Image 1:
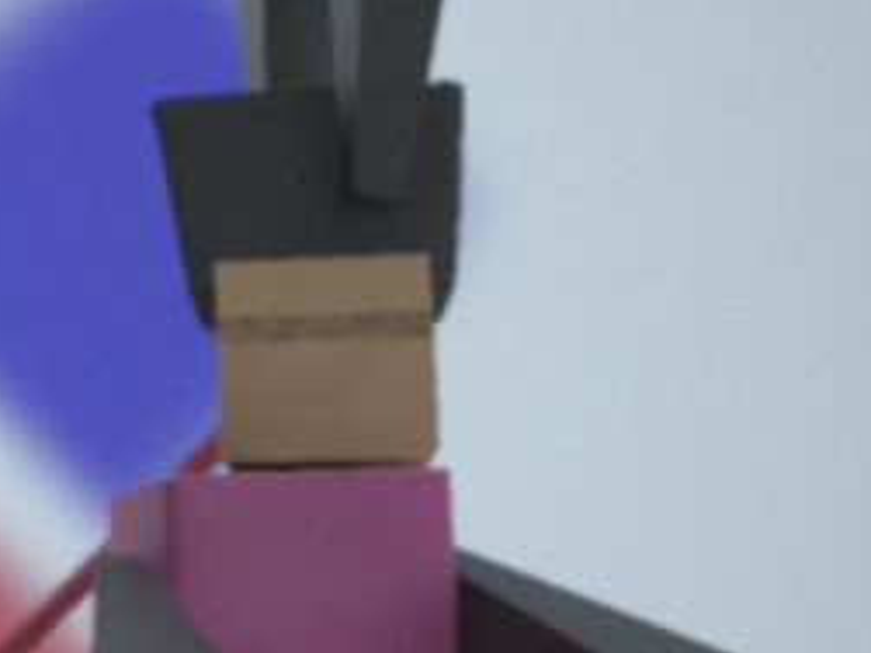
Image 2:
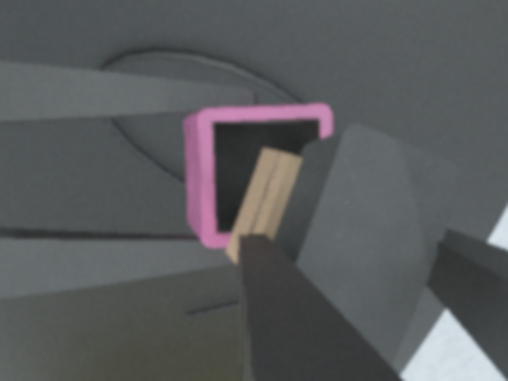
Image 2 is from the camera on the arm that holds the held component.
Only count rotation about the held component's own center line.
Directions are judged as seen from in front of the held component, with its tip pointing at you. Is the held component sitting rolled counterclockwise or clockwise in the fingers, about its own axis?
counterclockwise
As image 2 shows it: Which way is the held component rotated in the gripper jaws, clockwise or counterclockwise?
clockwise
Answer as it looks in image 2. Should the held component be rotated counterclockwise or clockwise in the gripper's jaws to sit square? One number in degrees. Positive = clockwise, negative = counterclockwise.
-22
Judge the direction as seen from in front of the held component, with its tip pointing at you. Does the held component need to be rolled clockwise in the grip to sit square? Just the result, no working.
yes
